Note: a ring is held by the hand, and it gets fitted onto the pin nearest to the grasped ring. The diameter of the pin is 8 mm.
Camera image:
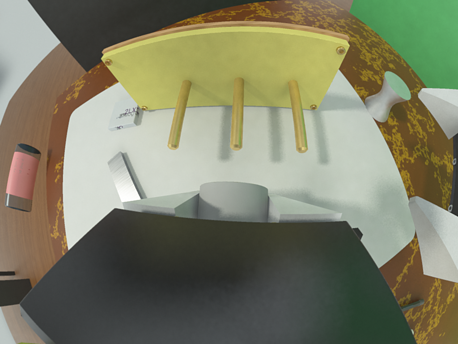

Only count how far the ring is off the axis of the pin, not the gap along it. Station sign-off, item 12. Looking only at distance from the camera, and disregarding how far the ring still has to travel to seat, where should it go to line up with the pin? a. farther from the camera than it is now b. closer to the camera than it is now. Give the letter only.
a
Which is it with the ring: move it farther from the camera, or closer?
Move it farther from the camera, 2.6 mm.
